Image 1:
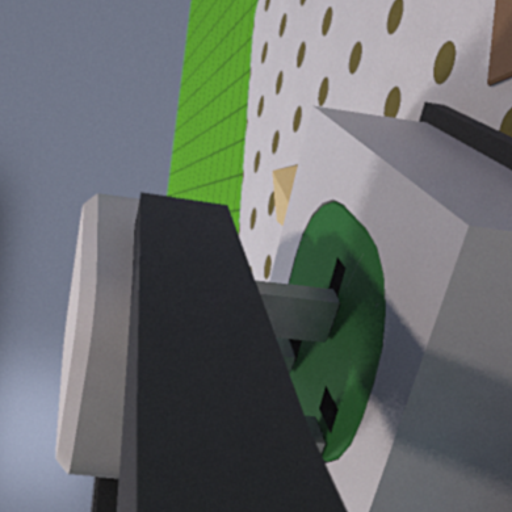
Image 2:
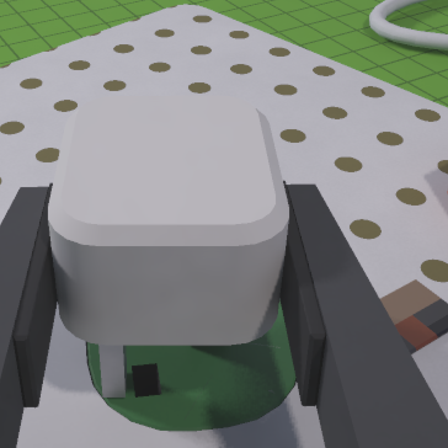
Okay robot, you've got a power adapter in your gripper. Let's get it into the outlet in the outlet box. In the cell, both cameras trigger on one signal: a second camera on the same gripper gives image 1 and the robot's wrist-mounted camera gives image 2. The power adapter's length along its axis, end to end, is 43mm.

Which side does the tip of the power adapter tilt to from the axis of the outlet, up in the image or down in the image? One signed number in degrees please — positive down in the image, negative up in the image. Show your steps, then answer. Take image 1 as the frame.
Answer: Tip at (319,352)
30 mm back along its center line: (146,333)
If it were straight, that would be at (146,333)
The difference has a component of 0.0 px down in the image
At about 6.06 px/mm, that's 0.0 / 6.06 = 0.0 mm
Its tail end leans asin(0.0 / 30) = 0° that way
So: 0

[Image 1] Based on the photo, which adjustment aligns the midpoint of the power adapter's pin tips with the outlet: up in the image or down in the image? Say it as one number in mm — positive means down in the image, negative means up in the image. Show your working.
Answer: Tip at (319,352), outlet at (323,325)
Gap along the axis ≈ 0.1 mm
Pushed straight in, it lands at (320,352)
Its miss has a component of 27.0 px down in the image
Scale that way ≈ 5.88 px/mm
Offset = 27.0 / 5.88 = 4.6 mm
So: -4.6

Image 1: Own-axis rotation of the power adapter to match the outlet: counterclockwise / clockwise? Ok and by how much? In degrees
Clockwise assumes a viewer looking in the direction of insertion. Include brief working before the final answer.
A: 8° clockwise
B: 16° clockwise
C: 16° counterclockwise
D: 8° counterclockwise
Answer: Across its tip, its midline runs from (301,402) to (339,296)
Matched to the outlet, that would run from (303,408) to (336,291)
So it's rolled about 8° clockwise
So: D
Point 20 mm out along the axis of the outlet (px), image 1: (209,312)
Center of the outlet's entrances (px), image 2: (188,328)
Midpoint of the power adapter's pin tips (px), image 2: (167,337)
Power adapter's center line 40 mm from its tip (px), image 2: (167,165)
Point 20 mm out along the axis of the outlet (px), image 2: (190,250)
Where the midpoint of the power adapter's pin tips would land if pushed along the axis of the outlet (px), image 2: (167,337)
